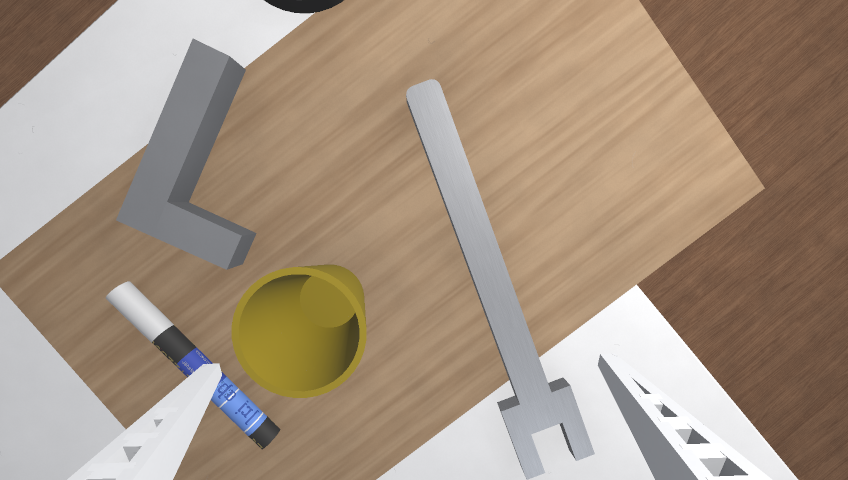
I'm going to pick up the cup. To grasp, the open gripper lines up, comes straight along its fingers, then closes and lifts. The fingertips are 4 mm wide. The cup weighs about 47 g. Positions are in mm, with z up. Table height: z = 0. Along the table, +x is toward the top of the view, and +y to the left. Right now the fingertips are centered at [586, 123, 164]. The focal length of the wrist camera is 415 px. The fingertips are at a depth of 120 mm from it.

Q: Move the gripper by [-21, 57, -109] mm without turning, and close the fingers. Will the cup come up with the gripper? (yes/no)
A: yes

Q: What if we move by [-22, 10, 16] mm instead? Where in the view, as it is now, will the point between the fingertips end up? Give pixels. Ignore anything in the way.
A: [373, 474]

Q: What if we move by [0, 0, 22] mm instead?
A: [413, 400]
